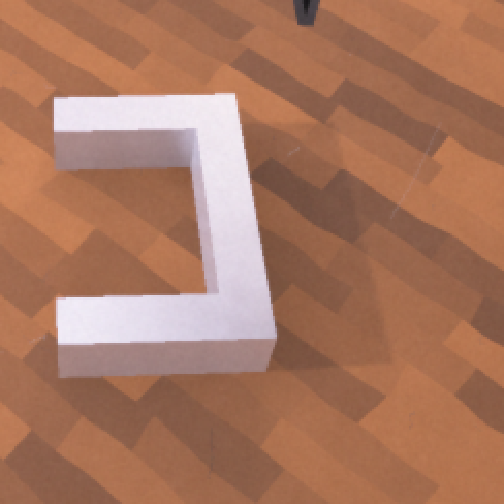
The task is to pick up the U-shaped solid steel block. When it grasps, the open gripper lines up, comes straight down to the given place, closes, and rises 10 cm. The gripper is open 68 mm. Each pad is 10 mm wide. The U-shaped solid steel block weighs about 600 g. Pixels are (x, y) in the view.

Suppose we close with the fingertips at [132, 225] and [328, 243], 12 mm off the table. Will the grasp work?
Yes.
